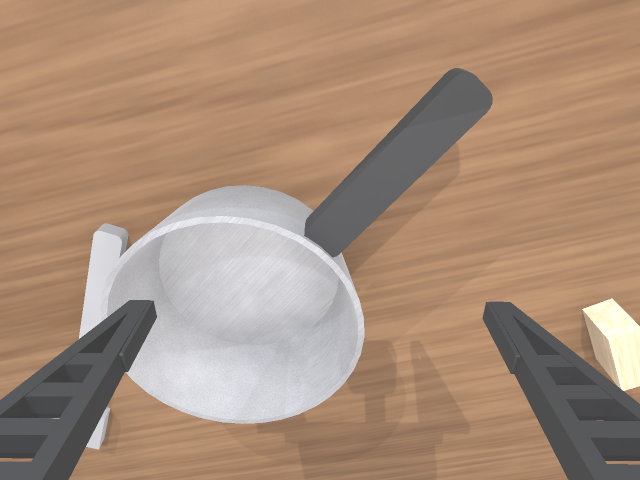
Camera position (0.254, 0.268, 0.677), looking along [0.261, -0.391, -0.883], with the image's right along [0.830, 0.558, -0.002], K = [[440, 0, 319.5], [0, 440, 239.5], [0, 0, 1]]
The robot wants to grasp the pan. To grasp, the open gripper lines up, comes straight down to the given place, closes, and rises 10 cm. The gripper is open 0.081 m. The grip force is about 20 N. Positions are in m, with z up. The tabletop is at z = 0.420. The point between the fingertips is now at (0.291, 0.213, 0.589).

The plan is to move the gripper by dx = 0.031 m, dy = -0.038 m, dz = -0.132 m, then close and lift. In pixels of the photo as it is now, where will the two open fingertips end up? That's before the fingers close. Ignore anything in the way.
(257, 237) and (400, 238)

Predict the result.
It swings in the fingers, since they grip too far from its center of mass.

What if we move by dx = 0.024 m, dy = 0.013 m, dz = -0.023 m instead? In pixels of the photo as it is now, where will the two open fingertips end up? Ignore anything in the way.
(273, 268) and (546, 269)

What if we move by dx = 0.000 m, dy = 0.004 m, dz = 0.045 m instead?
(68, 470) and (595, 472)

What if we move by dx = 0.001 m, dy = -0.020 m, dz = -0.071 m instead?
(197, 236) and (395, 237)

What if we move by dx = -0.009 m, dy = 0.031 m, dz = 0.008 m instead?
(162, 206) and (572, 208)

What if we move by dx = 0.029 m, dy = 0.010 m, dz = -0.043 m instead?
(286, 251) and (524, 252)

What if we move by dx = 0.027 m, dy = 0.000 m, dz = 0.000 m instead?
(251, 355) and (559, 356)

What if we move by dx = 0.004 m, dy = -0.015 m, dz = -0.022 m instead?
(170, 303) and (434, 304)

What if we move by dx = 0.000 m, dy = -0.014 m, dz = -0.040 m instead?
(177, 265) and (415, 266)
